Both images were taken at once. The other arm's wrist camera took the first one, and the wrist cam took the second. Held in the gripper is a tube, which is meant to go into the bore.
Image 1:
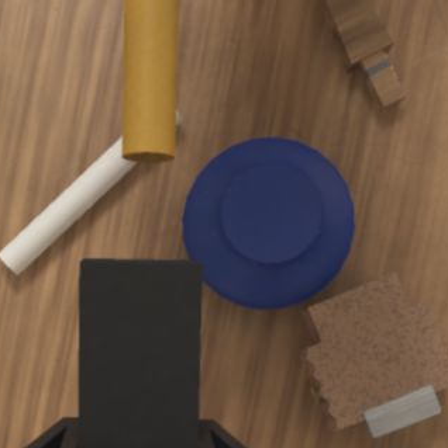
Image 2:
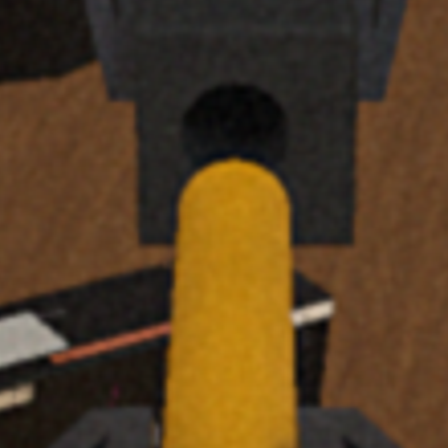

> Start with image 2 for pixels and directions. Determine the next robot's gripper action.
It's lined up and straight, so push it straight in.
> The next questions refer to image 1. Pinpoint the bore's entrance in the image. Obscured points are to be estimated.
x=146, y=264
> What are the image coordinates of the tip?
x=148, y=157
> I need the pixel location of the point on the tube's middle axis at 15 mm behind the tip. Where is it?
x=150, y=55
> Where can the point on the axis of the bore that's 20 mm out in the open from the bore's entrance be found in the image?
x=149, y=130
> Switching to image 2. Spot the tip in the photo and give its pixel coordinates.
x=234, y=212
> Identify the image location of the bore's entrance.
x=235, y=134
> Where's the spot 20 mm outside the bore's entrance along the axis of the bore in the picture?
x=233, y=234
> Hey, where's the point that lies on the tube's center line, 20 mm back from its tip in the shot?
x=231, y=330
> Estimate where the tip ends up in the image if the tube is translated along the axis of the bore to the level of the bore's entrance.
x=235, y=133
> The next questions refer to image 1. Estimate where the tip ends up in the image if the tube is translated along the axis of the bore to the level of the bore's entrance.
x=146, y=263
